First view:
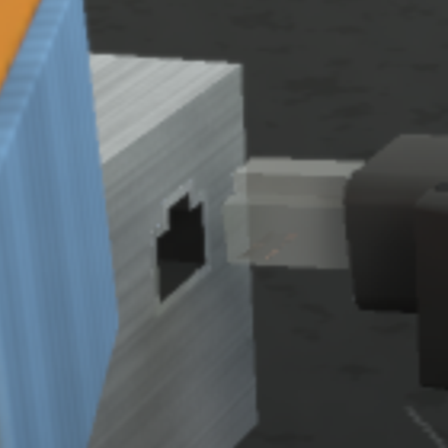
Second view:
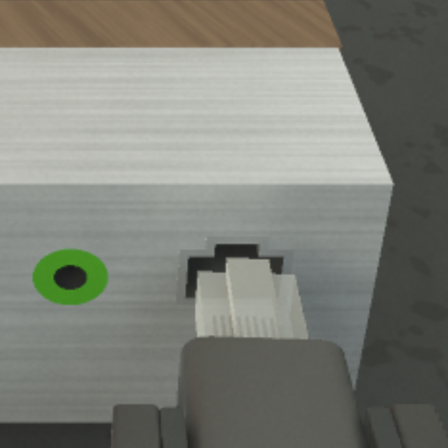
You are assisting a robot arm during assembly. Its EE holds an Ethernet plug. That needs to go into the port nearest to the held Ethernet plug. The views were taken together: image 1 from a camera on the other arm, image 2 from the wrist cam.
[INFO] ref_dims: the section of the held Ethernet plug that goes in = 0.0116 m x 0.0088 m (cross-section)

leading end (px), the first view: (246, 214)
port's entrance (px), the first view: (181, 251)
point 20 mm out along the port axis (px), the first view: (357, 268)
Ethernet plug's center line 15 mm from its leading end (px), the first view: (378, 220)
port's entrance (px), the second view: (233, 277)
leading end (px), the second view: (244, 293)
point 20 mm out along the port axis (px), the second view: (257, 400)
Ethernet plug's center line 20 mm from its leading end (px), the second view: (263, 419)
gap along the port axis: 7.9 mm
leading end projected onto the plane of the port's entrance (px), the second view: (235, 248)
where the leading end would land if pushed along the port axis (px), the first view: (178, 208)

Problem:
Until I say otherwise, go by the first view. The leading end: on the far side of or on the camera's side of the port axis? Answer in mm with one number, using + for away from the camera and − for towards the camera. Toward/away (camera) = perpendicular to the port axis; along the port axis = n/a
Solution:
-2.0

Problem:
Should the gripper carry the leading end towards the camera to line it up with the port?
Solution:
no

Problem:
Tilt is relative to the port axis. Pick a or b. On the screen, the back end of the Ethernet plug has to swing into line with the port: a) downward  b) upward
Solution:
a

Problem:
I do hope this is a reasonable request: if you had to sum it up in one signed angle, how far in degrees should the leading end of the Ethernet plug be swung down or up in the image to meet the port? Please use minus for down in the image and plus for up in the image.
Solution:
+2.2°

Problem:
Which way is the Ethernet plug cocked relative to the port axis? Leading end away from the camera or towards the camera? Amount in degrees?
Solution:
away, 3.7°

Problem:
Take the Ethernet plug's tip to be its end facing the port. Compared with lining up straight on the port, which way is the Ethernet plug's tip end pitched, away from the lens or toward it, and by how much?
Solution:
Away from the lens, 3.7°

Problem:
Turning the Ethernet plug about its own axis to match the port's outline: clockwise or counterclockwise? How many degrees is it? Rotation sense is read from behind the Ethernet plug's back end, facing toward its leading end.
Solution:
0.0°

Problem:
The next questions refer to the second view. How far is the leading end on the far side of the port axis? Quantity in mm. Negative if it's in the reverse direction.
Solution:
-4.8

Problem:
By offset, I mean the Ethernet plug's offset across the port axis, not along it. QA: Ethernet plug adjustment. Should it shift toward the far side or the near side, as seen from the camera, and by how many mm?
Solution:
Far side, 4.8 mm
